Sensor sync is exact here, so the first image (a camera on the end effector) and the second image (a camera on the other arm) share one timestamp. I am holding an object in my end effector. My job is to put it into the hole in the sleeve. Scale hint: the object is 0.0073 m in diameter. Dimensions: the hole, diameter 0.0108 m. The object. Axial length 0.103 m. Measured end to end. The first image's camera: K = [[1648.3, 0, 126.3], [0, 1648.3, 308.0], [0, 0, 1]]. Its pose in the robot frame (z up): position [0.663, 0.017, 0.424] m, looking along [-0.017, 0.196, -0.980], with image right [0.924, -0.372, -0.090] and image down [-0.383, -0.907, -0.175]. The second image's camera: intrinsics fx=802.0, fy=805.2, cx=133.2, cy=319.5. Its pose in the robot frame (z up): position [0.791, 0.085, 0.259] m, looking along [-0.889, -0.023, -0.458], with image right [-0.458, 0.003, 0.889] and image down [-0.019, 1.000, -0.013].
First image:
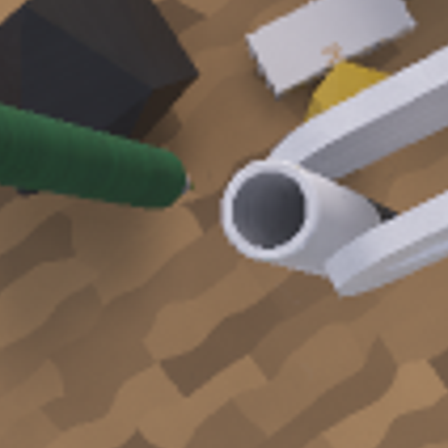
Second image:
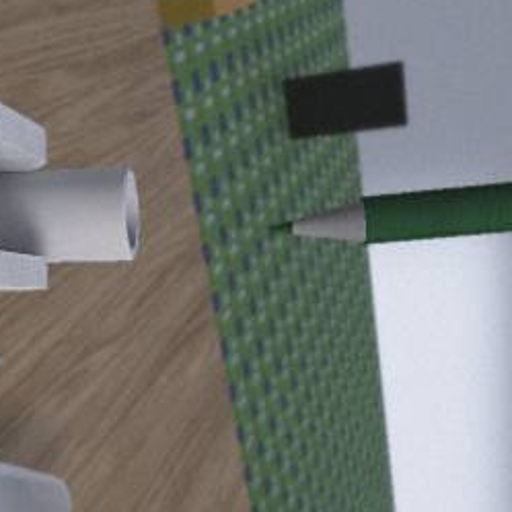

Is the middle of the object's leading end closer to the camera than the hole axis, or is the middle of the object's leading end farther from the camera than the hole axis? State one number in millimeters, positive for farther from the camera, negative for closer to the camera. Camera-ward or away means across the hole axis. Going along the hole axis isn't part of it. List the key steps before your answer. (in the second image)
The second image: leading end at (269,229), hole at (132,214)
The first image: leading end at (191,186), hole at (268,209)
Let g be the gap along the axis, d the offset away from the second image's camera, and s the offset downward in the second image
s ≈ 2.9 mm
In the second image it looks 21.0 mm out along the axis: 0.99 g + 0.16 d = 21.0
In the first image it looks 0.5 mm across the axis (down is positive): 0.79 d - 0.61 s = 0.5
Solving: g = 20.7 mm, d = 2.9 mm
So: 2.9
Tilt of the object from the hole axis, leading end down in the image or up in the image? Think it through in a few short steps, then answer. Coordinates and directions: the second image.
Leading end at (269,229)
30 mm back along its center line: (476,210)
If it were straight, that would be at (475,224)
The difference has a component of 14.4 px up in the image
At about 6.88 px/mm, that's 14.4 / 6.88 = 2.1 mm
Its tail end leans asin(2.1 / 30) = 4° that way, so its leading end points down in the image
So: Down
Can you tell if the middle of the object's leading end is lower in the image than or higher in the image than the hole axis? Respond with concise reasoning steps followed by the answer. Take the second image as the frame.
Leading end at (269,229), hole at (132,214)
Gap along the axis ≈ 20.8 mm
Pushed straight in, it lands at (135,232)
Its miss has a component of 18.7 px down in the image
Scale that way ≈ 6.51 px/mm
Offset = 18.7 / 6.51 = 2.9 mm
So: Lower
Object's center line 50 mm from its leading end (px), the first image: (41,154)
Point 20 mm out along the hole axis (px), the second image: (264,210)
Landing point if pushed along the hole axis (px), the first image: (241,204)
